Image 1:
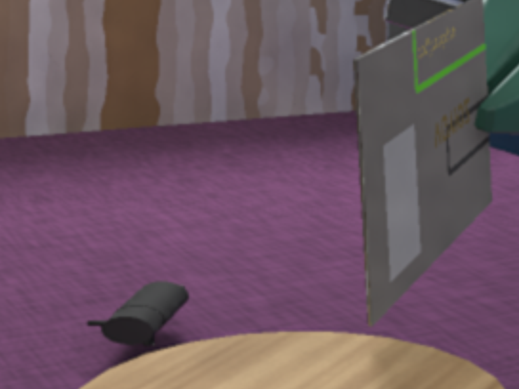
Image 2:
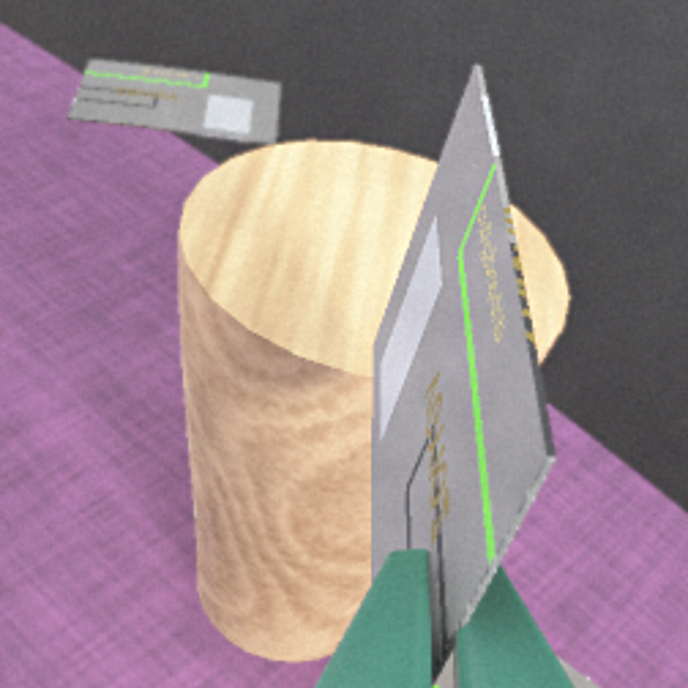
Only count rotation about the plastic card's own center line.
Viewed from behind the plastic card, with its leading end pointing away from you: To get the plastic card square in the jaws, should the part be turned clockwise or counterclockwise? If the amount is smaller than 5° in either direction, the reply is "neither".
counterclockwise
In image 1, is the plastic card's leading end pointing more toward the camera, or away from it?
toward
